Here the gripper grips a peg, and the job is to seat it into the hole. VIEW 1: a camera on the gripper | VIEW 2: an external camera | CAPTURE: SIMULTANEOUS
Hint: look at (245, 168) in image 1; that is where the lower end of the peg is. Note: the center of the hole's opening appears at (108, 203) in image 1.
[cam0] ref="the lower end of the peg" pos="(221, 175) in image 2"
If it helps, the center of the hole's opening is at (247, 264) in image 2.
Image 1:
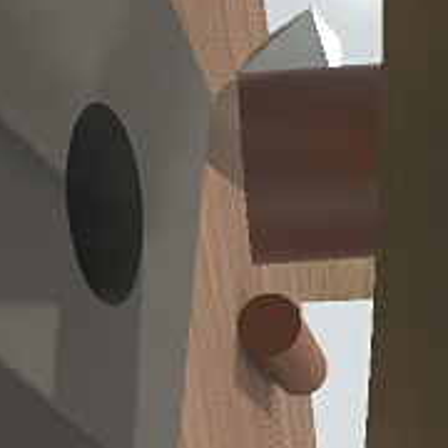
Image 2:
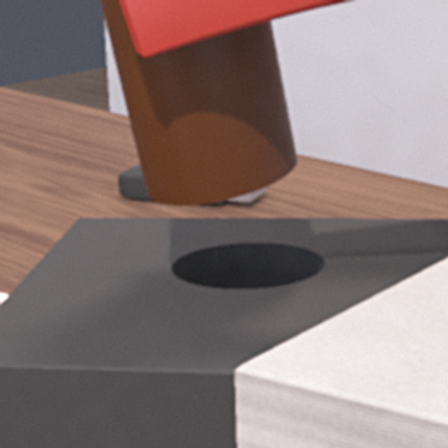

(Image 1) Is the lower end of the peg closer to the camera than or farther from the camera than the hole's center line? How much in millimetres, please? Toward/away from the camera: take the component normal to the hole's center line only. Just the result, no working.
Farther, 6.6 mm
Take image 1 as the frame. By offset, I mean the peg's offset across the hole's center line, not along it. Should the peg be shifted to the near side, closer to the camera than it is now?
Yes
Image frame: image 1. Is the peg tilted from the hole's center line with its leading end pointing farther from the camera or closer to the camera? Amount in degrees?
Closer, 11 degrees
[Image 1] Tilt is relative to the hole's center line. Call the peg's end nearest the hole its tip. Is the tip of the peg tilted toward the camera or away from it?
toward
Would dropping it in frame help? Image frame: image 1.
Yes
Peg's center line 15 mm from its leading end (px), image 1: (346, 162)
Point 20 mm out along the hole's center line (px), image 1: (239, 192)
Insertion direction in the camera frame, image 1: [-0.97, 0.03, 0.26]
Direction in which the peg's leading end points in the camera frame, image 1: [-1.00, 0.06, 0.07]
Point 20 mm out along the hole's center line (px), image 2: (245, 165)
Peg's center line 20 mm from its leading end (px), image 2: (199, 72)
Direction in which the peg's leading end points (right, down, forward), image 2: [0.24, 0.87, 0.44]
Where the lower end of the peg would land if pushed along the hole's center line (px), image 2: (224, 275)
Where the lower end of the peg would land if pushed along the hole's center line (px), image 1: (122, 180)
